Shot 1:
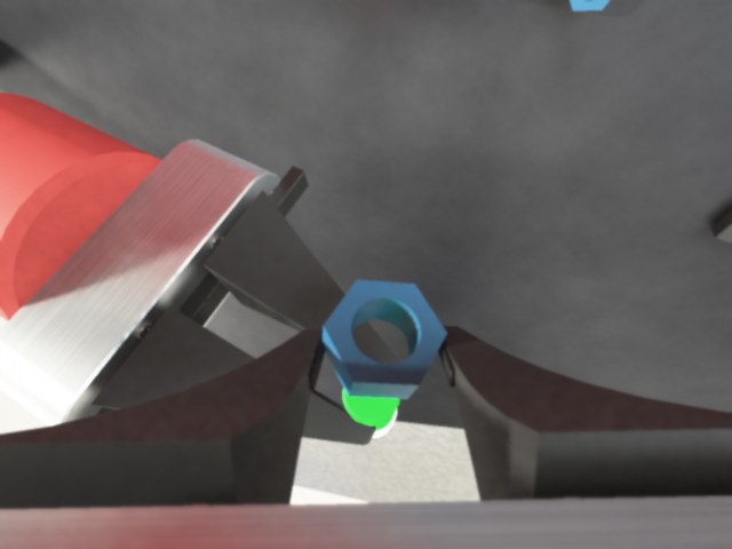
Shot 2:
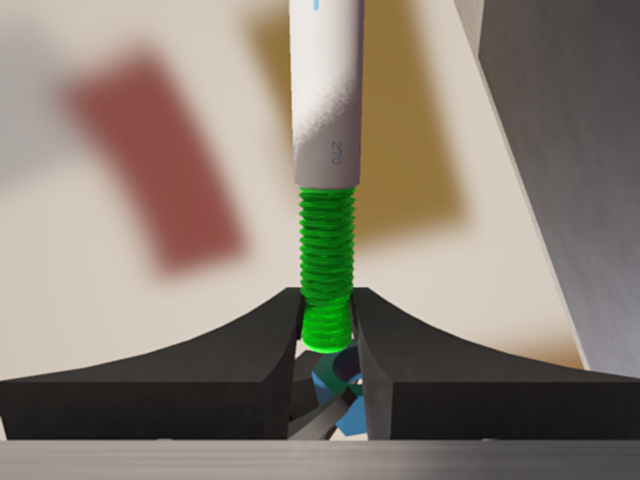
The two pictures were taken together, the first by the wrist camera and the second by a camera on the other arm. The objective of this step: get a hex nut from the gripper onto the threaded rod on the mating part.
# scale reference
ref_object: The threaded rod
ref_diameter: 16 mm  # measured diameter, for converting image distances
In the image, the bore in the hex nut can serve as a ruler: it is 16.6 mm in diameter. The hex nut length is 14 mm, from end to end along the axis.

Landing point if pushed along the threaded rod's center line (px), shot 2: (359, 345)
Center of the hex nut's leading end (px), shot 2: (359, 363)
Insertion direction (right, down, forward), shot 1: [0.01, 0.41, 0.91]
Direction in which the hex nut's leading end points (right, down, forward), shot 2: [-0.17, -0.92, -0.34]
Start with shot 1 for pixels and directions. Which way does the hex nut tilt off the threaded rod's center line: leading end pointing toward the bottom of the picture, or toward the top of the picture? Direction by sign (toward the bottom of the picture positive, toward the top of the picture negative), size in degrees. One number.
6
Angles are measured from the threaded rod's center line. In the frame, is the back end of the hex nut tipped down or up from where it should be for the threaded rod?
up
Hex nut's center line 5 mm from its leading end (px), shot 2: (361, 376)
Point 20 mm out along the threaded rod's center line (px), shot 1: (370, 379)
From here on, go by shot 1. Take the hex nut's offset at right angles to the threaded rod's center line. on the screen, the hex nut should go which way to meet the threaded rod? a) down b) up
a
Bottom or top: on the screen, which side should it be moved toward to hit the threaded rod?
bottom
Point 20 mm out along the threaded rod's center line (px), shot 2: (327, 392)
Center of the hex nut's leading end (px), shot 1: (378, 348)
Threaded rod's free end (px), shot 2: (327, 338)
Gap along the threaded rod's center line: 6.4 mm
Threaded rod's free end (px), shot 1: (371, 391)
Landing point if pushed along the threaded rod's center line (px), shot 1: (378, 354)
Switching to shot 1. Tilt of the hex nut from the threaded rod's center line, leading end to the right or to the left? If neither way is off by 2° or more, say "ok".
Left
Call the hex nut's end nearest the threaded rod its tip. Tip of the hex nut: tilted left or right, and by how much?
Left by 8°
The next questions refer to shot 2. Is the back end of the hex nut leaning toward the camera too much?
No
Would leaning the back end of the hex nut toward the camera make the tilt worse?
No
